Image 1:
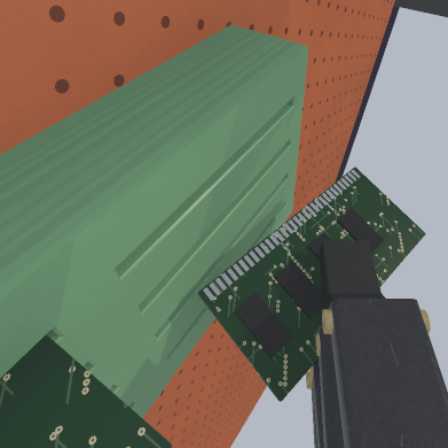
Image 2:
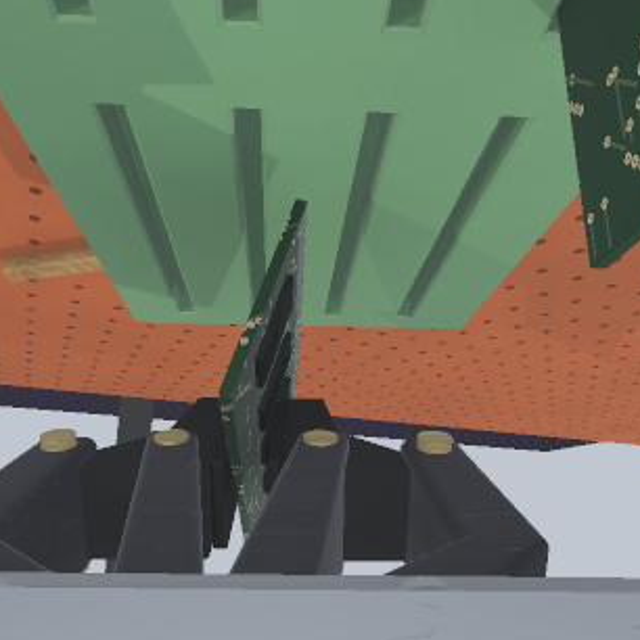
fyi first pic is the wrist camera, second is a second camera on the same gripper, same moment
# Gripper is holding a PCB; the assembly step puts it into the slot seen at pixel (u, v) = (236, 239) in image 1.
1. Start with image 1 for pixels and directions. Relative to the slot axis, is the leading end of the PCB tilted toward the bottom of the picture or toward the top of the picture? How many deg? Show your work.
Leading end at [288, 220]
10 mm back along its center line: [310, 244]
If it were straight, that would be at [317, 234]
The difference has a component of 11.6 px toward the bottom of the picture
At about 3.33 px/mm, that's 11.6 / 3.33 = 3.5 mm
Its tail end leans asin(3.5 / 10) = 20° that way, so its leading end points toward the top of the picture
Answer: 20 degrees up

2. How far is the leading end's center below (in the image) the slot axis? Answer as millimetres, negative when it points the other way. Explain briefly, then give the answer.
Leading end at [288, 220], slot at [236, 239]
Gap along the axis ≈ 13.0 mm
Pushed straight in, it lands at [253, 203]
Its miss has a component of 40.6 px toward the top of the picture
Scale that way ≈ 3.14 px/mm
Offset = 40.6 / 3.14 = 12.9 mm
Answer: -12.9

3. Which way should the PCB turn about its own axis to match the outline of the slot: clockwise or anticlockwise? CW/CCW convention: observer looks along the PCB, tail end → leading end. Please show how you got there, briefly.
Across its leading end, its midline runs from [201, 289] to [352, 169]
Matched to the slot, that would run from [201, 288] to [350, 171]
So it's rolled about 3° anticlockwise
Answer: Clockwise
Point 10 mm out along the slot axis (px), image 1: [262, 254]
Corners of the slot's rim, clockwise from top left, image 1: [289, 171], [289, 177], [158, 339], [155, 334]
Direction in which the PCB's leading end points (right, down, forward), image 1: [-0.66, -0.69, 0.28]
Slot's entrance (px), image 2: [254, 244]
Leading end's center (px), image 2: [296, 334]
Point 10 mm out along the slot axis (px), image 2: [253, 297]
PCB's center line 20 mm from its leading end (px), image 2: [263, 428]
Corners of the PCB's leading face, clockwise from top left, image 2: [296, 204], [307, 206], [295, 414], [289, 412]
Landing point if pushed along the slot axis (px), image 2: [296, 270]

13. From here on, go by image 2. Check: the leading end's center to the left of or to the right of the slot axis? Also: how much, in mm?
7.8 mm right

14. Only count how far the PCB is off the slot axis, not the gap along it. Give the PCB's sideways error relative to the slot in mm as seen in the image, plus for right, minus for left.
+7.8 mm

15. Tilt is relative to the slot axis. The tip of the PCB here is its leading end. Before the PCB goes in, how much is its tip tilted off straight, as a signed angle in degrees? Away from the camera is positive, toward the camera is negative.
+15°
